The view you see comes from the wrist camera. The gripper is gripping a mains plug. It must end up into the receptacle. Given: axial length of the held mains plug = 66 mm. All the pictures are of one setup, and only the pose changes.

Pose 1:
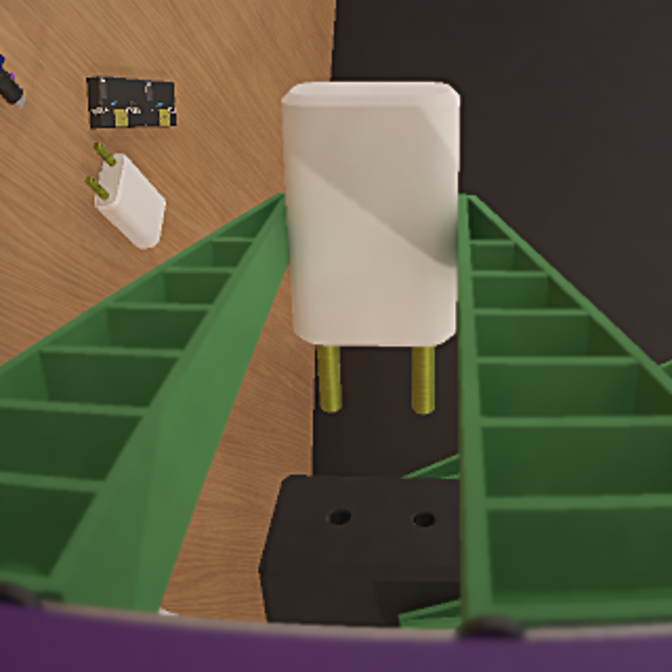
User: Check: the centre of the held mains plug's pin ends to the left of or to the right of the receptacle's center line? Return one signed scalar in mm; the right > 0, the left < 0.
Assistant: 0

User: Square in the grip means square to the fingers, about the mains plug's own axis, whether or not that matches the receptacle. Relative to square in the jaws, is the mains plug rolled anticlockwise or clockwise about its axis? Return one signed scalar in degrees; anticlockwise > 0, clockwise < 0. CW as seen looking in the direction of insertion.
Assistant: 0.0

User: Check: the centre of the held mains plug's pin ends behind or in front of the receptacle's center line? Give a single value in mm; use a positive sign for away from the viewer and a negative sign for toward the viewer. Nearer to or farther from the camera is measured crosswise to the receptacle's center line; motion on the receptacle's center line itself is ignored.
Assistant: 0

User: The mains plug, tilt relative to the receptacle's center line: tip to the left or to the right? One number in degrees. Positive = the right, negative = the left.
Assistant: 0.0
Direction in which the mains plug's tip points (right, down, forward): [-0.02, 0.93, 0.37]

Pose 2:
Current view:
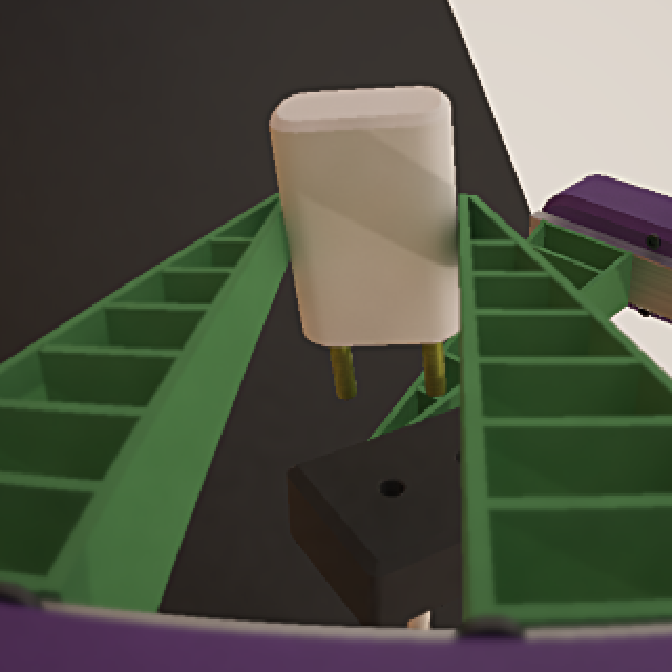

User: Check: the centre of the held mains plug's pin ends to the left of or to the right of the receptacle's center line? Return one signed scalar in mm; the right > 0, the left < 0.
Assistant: -9

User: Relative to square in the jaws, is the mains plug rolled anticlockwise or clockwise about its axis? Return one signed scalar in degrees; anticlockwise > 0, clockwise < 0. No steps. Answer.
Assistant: -0.1

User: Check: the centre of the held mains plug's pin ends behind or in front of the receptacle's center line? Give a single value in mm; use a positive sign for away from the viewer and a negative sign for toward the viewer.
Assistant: 13

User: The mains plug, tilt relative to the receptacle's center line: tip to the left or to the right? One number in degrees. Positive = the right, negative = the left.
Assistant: 6.9
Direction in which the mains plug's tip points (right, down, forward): [0.05, 0.84, 0.53]

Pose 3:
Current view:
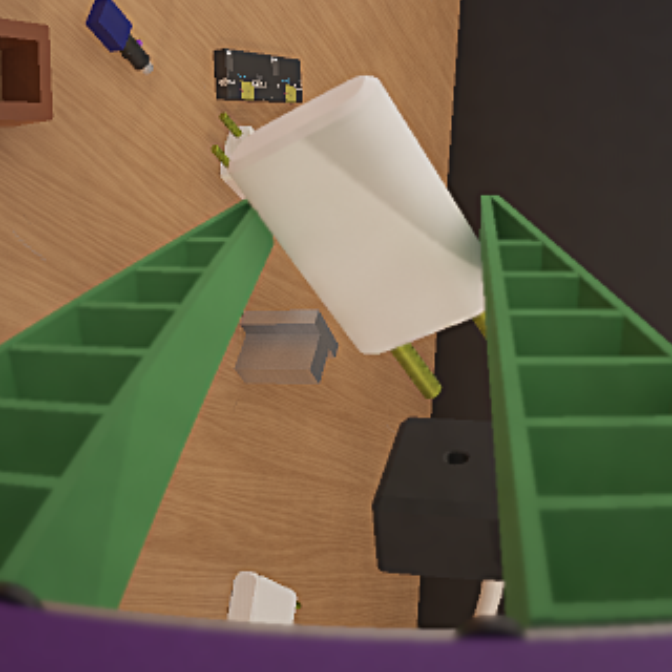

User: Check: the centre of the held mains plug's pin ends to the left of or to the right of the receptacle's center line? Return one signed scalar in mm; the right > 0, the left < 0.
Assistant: -6

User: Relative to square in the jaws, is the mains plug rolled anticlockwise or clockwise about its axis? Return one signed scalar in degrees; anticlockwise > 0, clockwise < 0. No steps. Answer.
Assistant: -5.1

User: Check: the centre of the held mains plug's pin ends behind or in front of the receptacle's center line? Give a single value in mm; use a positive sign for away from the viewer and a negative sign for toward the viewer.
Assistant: 1

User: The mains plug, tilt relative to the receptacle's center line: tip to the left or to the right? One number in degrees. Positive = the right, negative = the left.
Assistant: 27.6
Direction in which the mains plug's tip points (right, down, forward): [0.48, 0.75, 0.45]

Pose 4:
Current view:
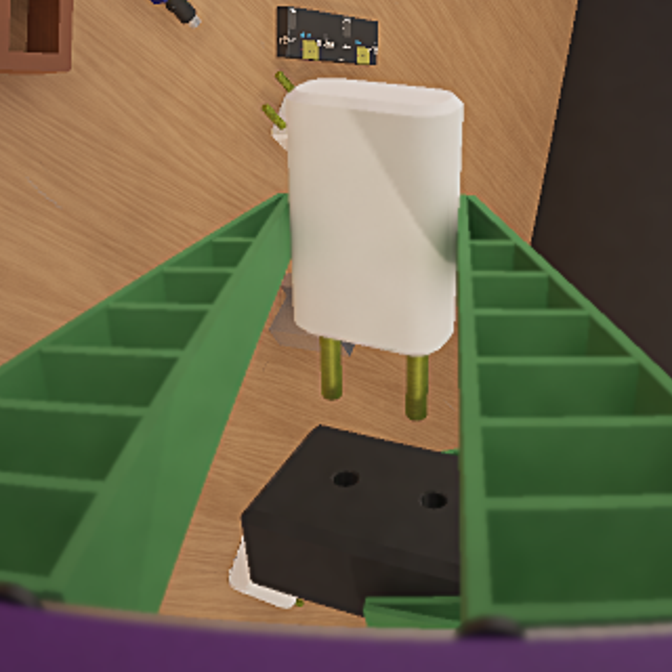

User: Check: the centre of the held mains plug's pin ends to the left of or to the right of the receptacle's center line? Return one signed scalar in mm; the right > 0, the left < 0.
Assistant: -3

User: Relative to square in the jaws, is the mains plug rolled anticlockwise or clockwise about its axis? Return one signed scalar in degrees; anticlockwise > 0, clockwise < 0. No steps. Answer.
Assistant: -19.6

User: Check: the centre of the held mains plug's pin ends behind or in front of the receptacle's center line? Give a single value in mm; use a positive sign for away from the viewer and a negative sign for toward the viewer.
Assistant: 14

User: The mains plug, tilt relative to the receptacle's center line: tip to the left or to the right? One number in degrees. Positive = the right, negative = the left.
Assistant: -0.8
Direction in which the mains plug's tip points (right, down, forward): [-0.04, 0.91, 0.40]

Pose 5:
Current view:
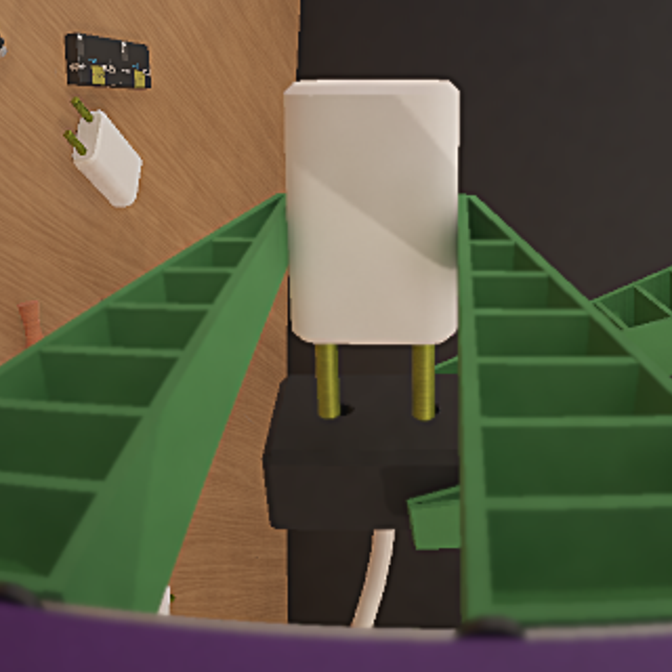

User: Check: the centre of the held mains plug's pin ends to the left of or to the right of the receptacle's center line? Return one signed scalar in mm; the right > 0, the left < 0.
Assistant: -2

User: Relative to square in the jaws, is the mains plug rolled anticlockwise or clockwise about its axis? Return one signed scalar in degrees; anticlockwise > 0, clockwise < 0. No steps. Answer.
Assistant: 0.0

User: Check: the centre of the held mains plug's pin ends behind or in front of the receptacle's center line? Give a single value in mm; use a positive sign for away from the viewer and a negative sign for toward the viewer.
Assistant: -15

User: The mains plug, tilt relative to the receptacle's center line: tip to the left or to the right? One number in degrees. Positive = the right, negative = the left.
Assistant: -0.4
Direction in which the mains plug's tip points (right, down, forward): [-0.01, 0.96, 0.27]

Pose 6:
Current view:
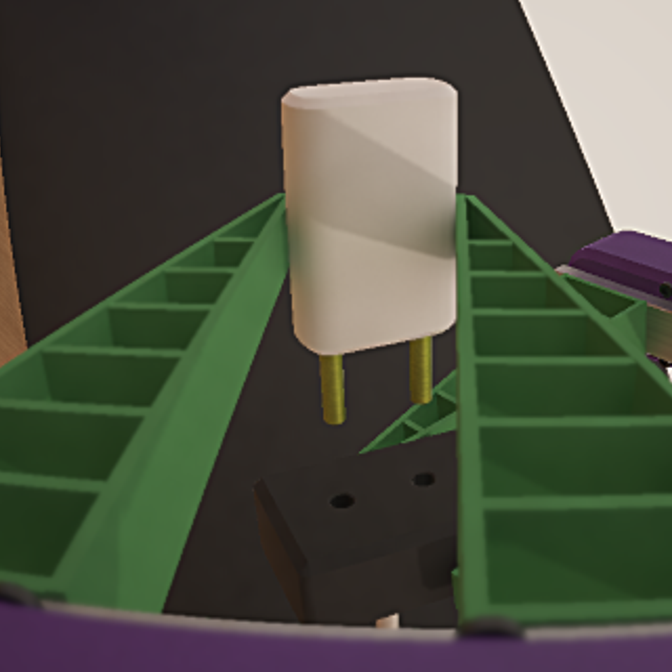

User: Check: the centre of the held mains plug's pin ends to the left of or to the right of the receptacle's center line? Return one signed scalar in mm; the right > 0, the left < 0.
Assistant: 0

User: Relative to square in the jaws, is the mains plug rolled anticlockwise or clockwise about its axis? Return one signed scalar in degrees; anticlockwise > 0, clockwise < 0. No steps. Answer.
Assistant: 26.6

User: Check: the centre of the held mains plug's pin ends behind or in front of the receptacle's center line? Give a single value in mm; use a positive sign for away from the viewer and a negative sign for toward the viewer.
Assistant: 0

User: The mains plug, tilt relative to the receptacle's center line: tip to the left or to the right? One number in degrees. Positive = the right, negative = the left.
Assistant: -0.2
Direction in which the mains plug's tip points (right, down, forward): [-0.01, 0.94, 0.35]

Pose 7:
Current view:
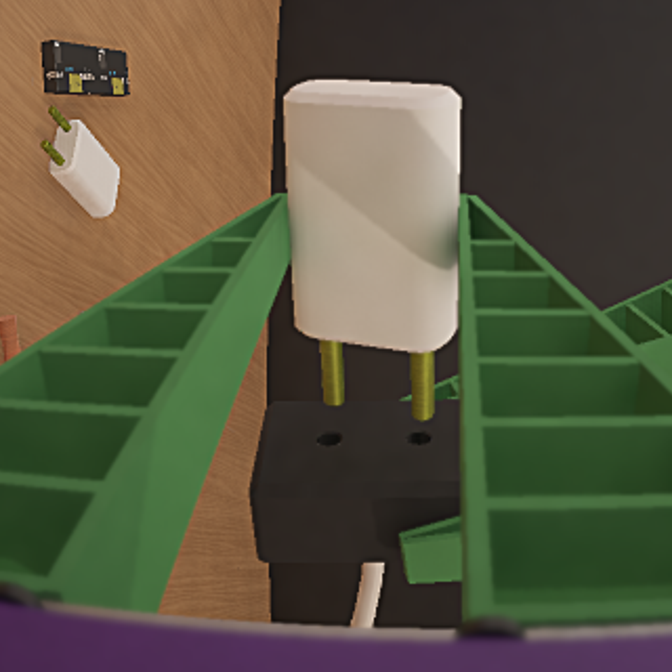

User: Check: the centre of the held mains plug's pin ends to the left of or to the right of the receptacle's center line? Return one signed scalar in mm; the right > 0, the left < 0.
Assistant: 1

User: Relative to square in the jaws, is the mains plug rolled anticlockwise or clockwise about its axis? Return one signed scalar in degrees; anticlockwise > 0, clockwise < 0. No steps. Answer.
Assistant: -14.5

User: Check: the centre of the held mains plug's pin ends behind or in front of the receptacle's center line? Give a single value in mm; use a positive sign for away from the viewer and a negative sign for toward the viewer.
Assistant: -3

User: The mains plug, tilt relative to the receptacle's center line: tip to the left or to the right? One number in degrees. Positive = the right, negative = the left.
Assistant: 0.4
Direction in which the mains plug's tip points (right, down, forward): [-0.02, 0.93, 0.37]

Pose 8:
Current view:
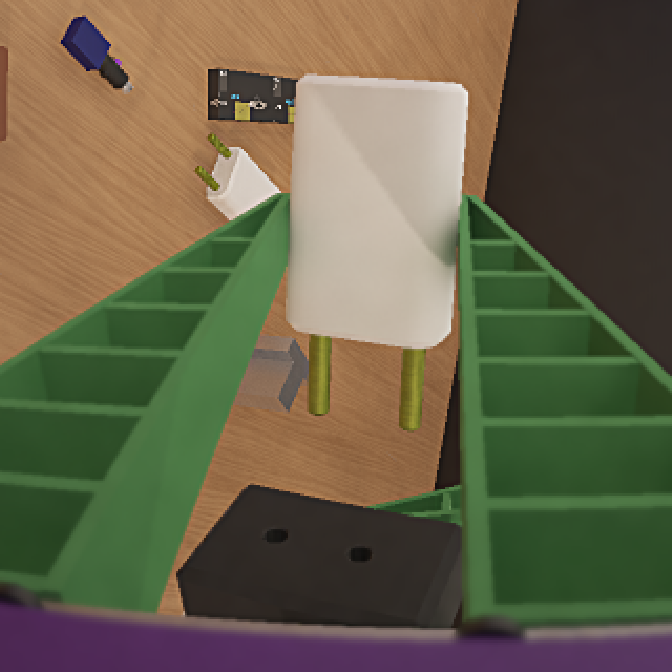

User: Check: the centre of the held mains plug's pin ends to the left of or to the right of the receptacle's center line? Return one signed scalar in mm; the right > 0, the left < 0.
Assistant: 11

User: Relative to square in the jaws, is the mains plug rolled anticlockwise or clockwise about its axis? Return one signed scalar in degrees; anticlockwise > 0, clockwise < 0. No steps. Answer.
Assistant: -13.8

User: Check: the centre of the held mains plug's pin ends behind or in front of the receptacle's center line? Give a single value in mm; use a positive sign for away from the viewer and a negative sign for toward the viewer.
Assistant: 3

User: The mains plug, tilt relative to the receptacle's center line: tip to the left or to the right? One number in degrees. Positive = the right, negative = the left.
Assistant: -4.6
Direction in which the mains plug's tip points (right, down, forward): [-0.07, 0.98, 0.17]
